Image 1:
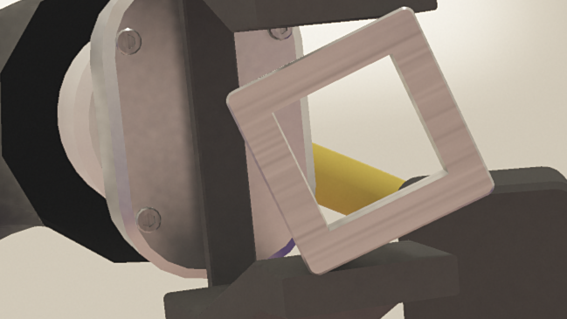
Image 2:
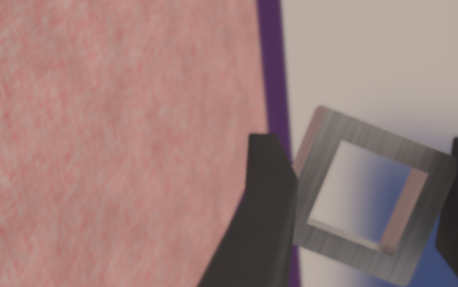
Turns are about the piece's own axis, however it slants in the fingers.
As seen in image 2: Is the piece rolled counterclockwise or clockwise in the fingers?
Clockwise
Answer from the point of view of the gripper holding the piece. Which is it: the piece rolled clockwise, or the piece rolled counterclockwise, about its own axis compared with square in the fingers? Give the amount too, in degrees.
Clockwise, 21°
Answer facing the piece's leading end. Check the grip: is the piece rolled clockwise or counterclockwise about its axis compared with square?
Counterclockwise
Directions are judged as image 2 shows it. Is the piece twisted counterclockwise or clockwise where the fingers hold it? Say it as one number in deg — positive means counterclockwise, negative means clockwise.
-21
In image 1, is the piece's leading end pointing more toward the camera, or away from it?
Toward
